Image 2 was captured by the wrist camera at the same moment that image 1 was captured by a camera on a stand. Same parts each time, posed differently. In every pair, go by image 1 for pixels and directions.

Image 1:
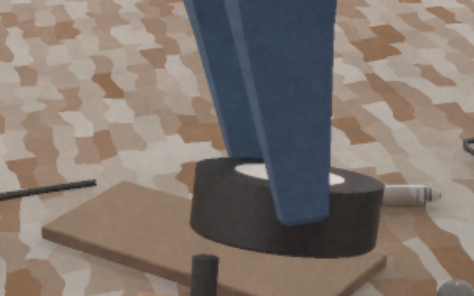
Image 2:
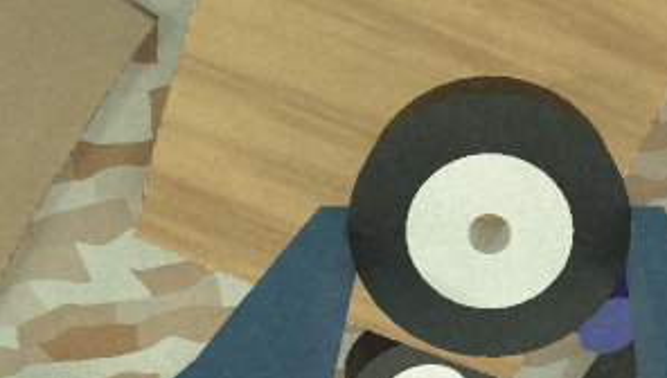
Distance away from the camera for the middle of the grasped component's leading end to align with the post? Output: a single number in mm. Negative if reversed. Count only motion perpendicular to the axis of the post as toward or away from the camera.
+4.2
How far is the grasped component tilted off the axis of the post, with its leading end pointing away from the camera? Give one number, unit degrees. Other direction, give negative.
-0.2
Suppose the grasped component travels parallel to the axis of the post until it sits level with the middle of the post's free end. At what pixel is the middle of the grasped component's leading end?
[279, 265]
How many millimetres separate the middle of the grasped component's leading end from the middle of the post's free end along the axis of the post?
7.6 mm

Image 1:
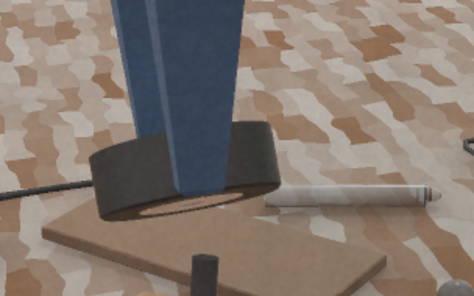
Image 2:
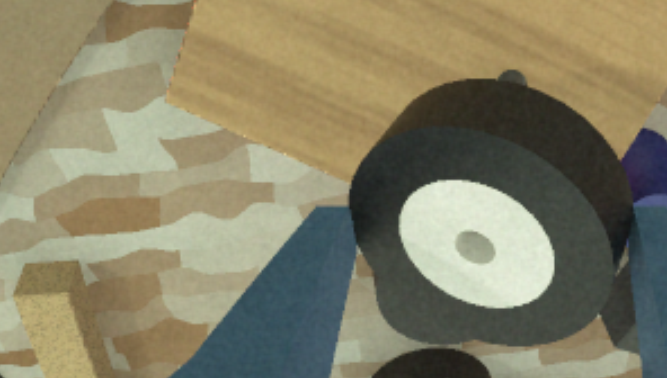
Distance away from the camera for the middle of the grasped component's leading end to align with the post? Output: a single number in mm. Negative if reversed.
+0.8
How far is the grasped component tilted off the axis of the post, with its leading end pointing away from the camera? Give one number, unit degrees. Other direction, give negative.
-15.4
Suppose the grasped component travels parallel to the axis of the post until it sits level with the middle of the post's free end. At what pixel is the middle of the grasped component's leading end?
[188, 256]
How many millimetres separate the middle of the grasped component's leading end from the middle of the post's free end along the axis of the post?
13.9 mm

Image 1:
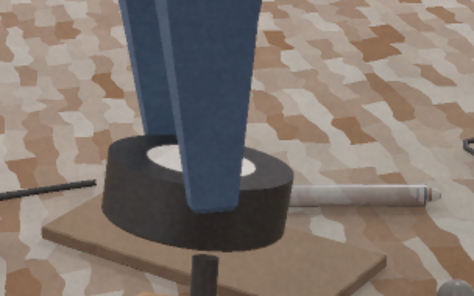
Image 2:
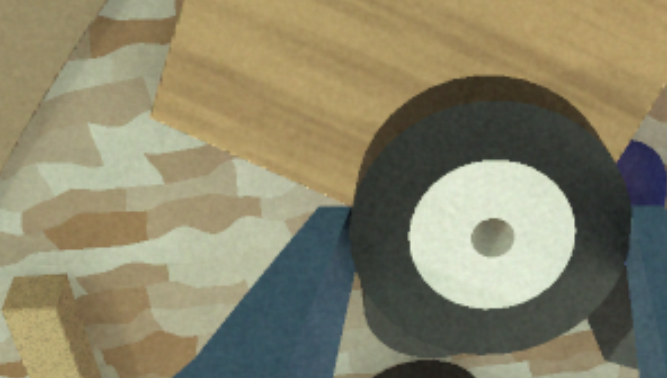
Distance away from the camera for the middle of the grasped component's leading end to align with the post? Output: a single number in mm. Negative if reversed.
+0.3
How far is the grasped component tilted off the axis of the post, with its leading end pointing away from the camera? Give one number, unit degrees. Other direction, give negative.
+6.5
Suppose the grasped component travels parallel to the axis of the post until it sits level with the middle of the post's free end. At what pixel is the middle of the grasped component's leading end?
[190, 256]
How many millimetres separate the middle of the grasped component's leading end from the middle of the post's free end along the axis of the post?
9.5 mm
